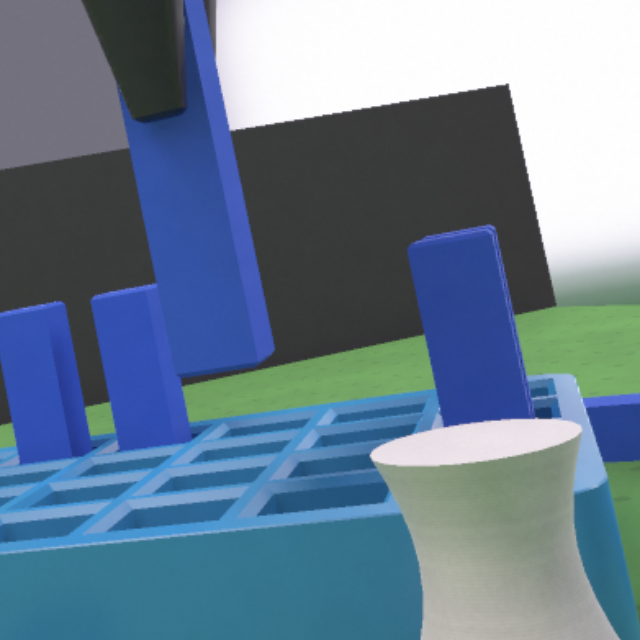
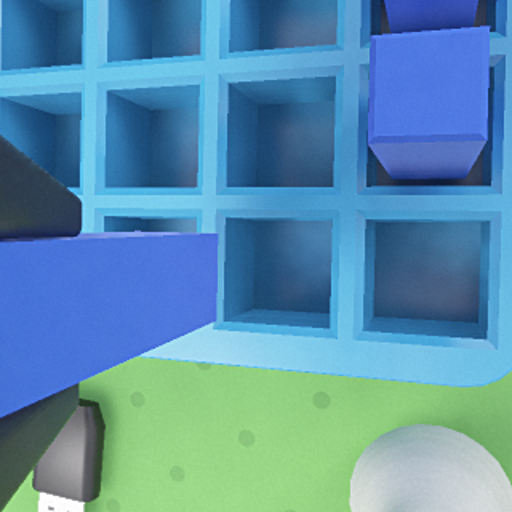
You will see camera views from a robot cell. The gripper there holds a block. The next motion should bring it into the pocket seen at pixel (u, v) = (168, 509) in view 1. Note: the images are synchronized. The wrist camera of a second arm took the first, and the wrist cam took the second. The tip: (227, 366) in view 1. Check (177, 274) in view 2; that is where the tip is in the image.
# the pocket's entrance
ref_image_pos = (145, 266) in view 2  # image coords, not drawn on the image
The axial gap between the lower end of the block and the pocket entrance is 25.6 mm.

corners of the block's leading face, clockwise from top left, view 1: (182, 378), (200, 366), (270, 355), (255, 366)
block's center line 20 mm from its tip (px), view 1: (206, 263)
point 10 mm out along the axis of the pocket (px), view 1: (158, 458)
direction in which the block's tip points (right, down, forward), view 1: [0.19, 0.98, -0.04]
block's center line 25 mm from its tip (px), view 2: (123, 285)
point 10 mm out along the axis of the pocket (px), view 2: (128, 268)
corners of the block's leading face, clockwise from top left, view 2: (143, 236), (214, 238), (213, 314), (142, 310)
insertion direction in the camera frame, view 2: [0.38, -0.01, 0.93]
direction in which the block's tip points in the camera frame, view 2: [0.38, -0.02, 0.92]
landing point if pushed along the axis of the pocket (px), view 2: (216, 269)
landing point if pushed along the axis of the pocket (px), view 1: (253, 499)
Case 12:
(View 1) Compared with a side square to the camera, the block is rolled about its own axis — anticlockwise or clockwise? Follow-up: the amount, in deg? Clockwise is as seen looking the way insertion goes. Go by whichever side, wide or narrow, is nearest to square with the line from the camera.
clockwise, 14.4°
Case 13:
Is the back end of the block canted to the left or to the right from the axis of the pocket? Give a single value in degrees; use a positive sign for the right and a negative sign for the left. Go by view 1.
-0.3
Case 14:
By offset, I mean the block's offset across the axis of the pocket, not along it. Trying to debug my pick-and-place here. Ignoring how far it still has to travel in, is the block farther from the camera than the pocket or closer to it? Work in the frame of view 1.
Closer
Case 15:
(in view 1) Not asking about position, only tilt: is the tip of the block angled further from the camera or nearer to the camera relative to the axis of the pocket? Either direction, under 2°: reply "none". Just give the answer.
none
